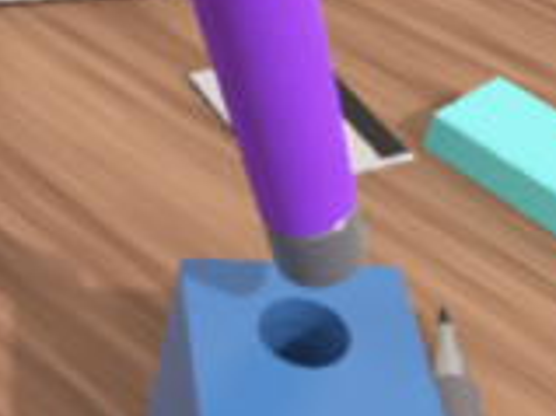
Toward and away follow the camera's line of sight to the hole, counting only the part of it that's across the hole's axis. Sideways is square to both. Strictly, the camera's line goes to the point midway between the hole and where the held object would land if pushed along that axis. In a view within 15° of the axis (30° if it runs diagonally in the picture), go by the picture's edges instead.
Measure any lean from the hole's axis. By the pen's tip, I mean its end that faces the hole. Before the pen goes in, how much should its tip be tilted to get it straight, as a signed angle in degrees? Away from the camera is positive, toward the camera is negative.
-18°

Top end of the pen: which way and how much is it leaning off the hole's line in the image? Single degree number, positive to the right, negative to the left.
-17°

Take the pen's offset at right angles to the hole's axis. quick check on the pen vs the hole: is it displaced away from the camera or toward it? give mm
away from the camera, 2.6 mm

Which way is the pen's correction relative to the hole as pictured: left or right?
Right

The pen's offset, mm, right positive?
-1.0 mm

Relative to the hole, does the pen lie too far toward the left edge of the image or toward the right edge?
It lies too far toward the left edge.
